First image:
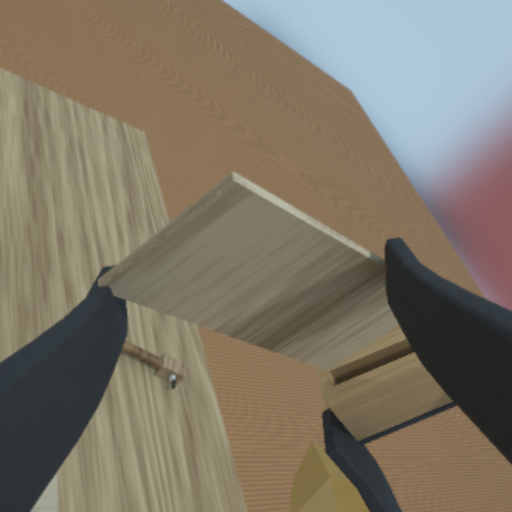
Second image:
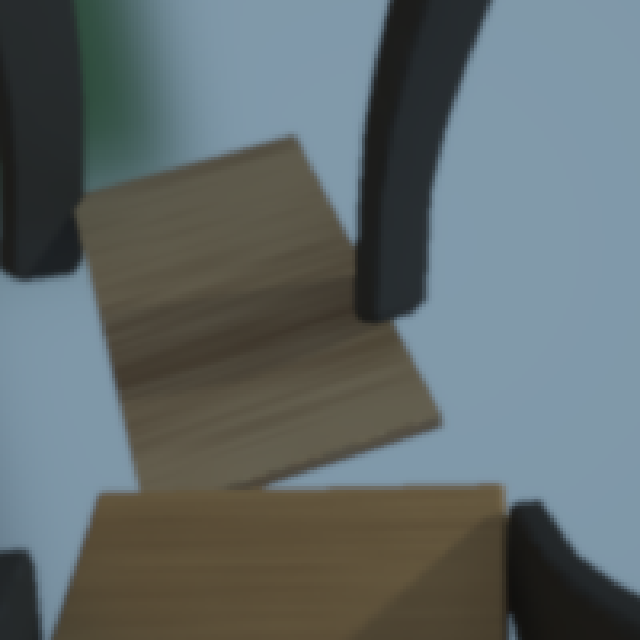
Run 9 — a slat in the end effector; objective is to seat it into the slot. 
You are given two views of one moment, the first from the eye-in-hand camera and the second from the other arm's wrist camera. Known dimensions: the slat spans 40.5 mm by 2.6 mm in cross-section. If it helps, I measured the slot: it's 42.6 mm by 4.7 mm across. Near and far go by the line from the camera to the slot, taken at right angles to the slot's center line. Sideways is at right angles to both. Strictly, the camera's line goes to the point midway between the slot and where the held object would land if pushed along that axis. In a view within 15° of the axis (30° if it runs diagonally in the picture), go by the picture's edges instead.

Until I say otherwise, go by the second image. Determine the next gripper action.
Swing the slat's rear end 21° to the right and 4° toward the viewer, pivoting on its tip. Turn it 2° anticlockwise, as seen from its rear end. Shift the slat 2 mm to the right and 2 mm toward the viewer. Then guide it straight in.

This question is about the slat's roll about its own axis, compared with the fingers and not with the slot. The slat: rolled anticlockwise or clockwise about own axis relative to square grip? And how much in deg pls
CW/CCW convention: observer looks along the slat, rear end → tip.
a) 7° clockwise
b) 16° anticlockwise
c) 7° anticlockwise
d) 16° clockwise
c
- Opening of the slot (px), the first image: [399, 350]
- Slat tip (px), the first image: [381, 332]
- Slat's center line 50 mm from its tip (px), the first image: [256, 275]
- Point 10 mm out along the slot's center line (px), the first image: [390, 334]
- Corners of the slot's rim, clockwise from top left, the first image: [328, 371], [464, 314], [471, 328], [332, 386]
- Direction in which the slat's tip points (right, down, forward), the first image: [0.62, 0.47, 0.63]
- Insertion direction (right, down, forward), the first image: [0.30, 0.68, 0.67]
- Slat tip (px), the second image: [298, 469]
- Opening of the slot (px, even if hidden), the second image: [304, 521]
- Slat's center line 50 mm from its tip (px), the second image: [218, 256]
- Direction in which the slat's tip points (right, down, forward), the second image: [0.32, 0.55, -0.77]
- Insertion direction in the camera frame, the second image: [-0.06, 0.59, -0.81]
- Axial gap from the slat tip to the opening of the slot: 10 mm
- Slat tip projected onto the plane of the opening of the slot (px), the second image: [288, 530]
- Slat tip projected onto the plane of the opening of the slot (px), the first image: [390, 348]
